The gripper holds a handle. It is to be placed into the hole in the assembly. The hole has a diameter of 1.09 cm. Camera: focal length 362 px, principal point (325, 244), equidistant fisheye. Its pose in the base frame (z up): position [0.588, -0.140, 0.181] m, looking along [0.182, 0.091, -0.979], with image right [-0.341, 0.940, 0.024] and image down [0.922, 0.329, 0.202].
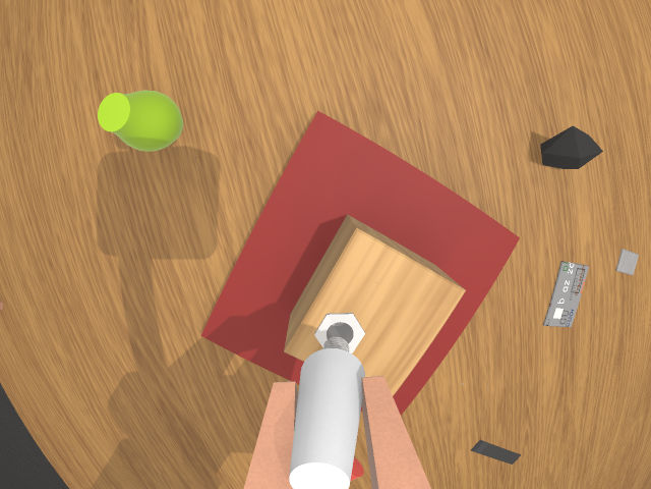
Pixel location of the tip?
(336, 347)
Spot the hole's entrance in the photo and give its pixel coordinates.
(340, 334)
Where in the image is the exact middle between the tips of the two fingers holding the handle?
(329, 389)
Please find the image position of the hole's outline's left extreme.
(326, 336)
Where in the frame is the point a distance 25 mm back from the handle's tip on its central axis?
(331, 384)
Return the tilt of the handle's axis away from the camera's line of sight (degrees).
28
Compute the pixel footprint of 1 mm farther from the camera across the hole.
2.2
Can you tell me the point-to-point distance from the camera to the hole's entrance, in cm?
14.6 cm
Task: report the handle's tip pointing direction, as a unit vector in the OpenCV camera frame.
[0.08, -0.20, 0.98]
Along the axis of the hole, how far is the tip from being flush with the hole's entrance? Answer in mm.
9.0 mm
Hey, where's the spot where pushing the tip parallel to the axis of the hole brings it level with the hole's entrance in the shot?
(335, 337)
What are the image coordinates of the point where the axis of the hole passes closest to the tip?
(341, 344)
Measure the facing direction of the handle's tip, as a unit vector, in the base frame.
[-0.04, 0.10, -0.99]
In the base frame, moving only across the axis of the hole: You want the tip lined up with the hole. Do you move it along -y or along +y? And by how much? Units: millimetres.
1.4 mm +y
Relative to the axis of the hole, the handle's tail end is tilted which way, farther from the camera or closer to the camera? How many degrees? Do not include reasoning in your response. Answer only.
1° closer
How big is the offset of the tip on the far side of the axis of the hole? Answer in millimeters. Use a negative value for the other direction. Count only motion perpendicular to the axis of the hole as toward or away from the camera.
0.9
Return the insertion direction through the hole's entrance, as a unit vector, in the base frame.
[0.00, 0.00, -1.00]
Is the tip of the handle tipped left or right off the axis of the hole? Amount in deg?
6° right
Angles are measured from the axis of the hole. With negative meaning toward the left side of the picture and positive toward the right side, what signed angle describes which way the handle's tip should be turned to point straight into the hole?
-6°
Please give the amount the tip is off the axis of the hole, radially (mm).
2.3
